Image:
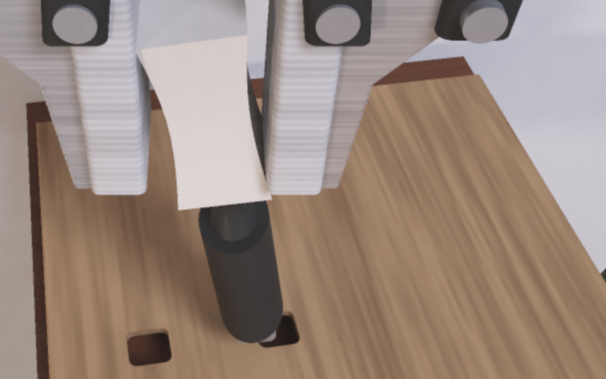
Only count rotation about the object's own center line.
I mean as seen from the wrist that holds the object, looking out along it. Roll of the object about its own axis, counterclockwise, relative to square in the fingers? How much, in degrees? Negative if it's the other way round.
+0.7
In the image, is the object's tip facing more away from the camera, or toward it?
away
